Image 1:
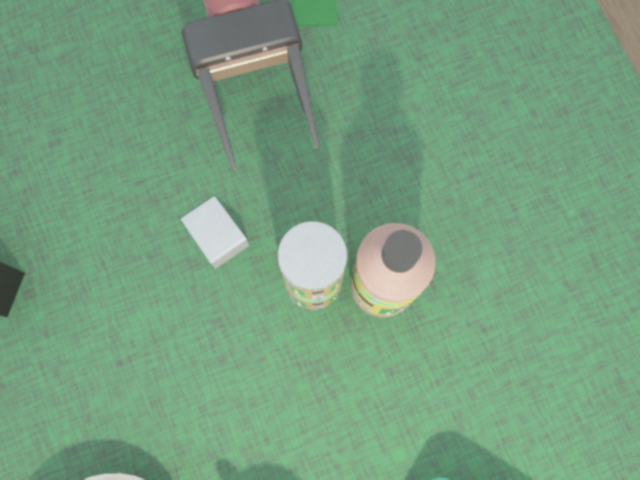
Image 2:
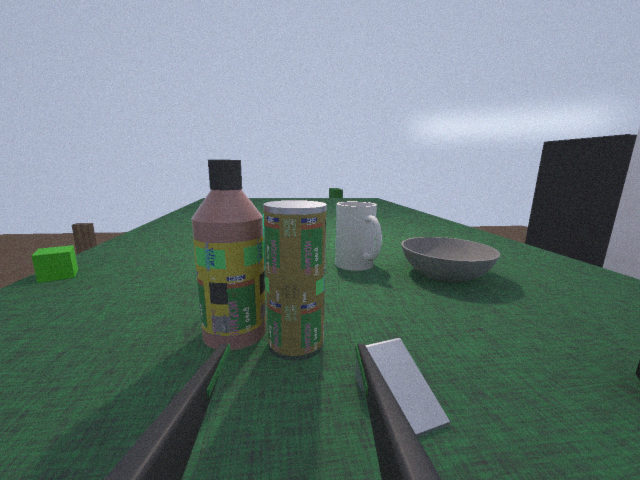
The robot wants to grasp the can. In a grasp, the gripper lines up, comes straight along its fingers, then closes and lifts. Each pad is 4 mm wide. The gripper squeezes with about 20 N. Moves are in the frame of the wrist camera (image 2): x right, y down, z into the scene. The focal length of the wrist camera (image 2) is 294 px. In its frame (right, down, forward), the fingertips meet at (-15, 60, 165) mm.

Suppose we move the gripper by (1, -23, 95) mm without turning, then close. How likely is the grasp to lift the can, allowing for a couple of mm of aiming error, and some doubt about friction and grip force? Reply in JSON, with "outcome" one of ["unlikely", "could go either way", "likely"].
{"outcome": "could go either way"}

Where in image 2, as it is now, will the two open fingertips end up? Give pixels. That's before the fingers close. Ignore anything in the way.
(264, 281) and (343, 281)

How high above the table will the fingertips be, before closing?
66 mm

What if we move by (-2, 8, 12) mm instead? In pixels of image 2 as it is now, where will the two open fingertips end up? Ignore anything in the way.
(232, 352) and (349, 352)

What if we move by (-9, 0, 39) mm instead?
(234, 326) and (335, 325)
